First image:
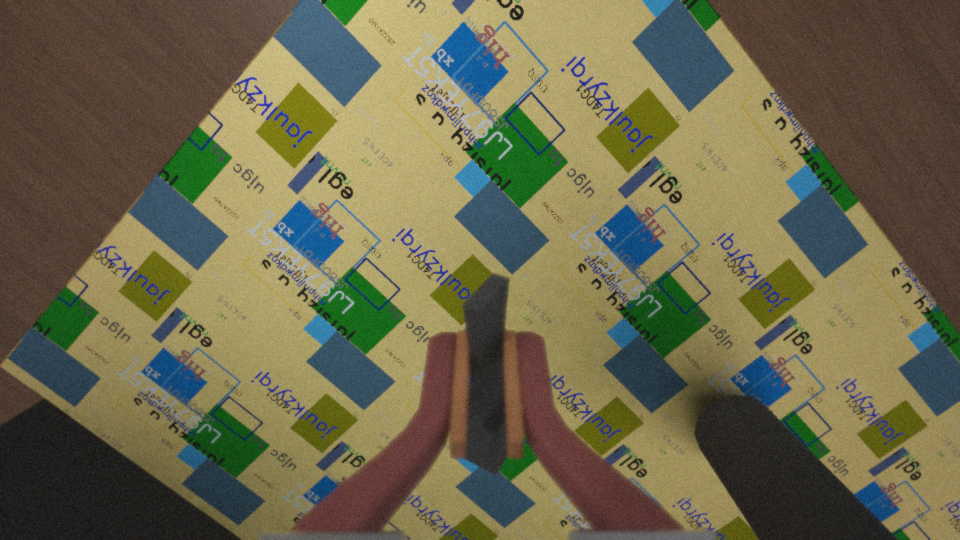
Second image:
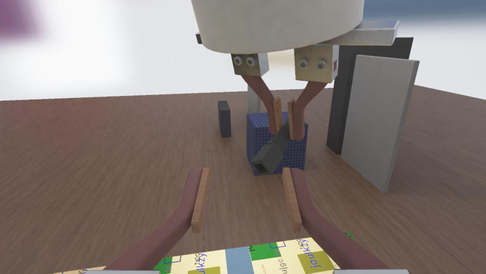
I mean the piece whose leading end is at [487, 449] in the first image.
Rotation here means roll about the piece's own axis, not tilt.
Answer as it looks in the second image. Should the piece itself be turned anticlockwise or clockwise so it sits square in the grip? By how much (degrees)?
clockwise, 30 deg
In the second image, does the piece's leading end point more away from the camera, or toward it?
toward
